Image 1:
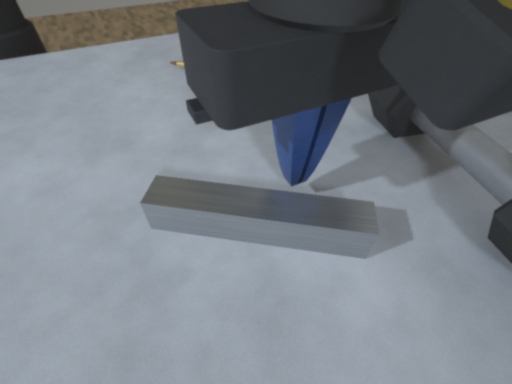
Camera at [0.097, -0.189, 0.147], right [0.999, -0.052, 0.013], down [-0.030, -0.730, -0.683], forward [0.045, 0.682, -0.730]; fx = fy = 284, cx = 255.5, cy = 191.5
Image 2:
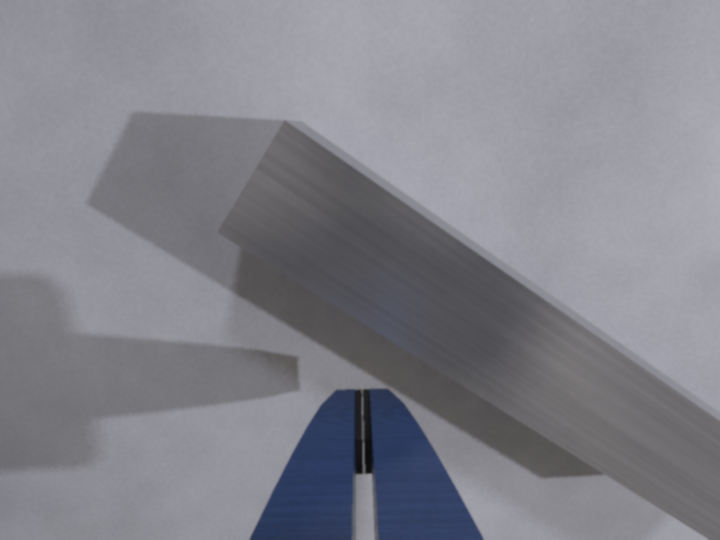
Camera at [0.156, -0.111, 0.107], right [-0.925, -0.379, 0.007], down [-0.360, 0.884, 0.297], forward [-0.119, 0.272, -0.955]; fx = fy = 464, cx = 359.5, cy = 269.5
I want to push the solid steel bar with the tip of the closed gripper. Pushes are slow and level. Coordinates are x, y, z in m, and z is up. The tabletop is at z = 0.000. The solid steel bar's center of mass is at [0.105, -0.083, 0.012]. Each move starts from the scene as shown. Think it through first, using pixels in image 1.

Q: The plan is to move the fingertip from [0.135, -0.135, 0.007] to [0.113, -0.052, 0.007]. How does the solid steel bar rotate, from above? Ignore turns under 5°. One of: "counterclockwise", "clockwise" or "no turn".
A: Center of mass: [257, 215]
Path: [323, 303] to [265, 186]
Looking along the push, its line passes 0.015 m right of the center of mass.
Pushing on the right turns it counterclockwise.
Answer: counterclockwise

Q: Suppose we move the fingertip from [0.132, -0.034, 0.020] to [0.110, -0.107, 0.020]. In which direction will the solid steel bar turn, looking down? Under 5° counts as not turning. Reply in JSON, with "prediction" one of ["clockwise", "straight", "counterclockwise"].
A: Center of mass: [257, 215]
Path: [291, 153] to [269, 242]
Looking along the push, its line passes 0.011 m left of the center of mass.
Pushing on the left turns it clockwise.
Answer: {"prediction": "clockwise"}

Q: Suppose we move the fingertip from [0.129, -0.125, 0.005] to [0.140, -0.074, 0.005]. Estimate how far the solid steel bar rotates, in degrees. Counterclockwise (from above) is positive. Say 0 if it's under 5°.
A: Center of mass: [257, 215]
Path: [306, 286] to [309, 210]
Looking along the push, its line passes 0.032 m right of the center of mass.
Pushing on the right turns it counterclockwise.
Answer: 29
